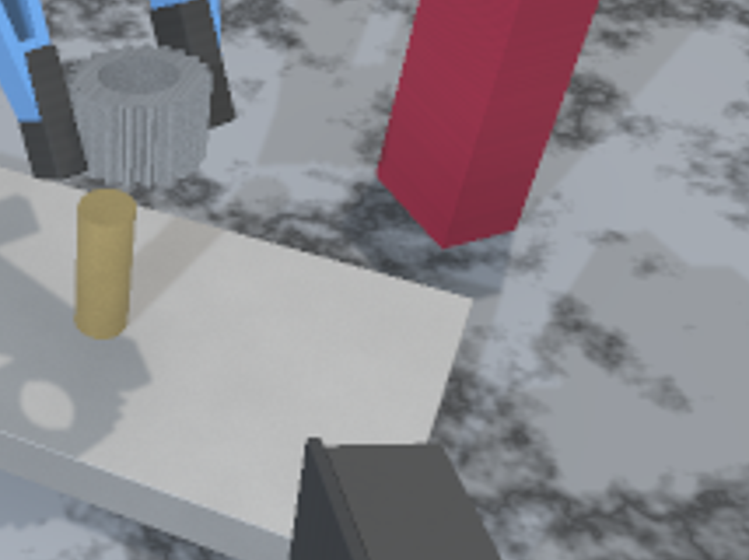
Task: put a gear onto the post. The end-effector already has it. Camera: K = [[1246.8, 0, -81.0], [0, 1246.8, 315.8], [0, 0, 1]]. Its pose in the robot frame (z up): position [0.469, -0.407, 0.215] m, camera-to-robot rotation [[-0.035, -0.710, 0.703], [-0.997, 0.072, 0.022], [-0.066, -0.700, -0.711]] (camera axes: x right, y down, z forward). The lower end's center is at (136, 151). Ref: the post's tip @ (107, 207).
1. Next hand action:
Tilt the gear's top 8° toward the camera, pivoting on its lower end. Shift the gear 5 mm left and 4 mm away from the camera. Then push it straight on.
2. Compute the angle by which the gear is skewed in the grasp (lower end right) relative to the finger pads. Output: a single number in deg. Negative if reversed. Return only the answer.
-3
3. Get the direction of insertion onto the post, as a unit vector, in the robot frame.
[0.00, 0.00, -1.00]
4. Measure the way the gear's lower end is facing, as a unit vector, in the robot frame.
[-0.14, -0.01, -0.99]
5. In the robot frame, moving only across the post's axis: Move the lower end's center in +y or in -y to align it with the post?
+y
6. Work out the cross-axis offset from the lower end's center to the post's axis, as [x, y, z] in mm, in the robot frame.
[4.7, 4.3, 0.0]
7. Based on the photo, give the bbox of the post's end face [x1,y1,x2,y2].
[77, 188, 136, 226]
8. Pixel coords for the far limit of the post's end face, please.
(108, 188)
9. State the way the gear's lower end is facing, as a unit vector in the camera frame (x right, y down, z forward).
[0.08, 0.79, 0.60]
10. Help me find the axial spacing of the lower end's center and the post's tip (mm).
18 mm
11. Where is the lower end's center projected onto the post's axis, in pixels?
(110, 137)
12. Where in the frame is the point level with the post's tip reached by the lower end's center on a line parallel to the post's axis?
(131, 220)
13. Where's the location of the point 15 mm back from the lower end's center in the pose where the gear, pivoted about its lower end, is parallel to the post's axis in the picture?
(141, 86)
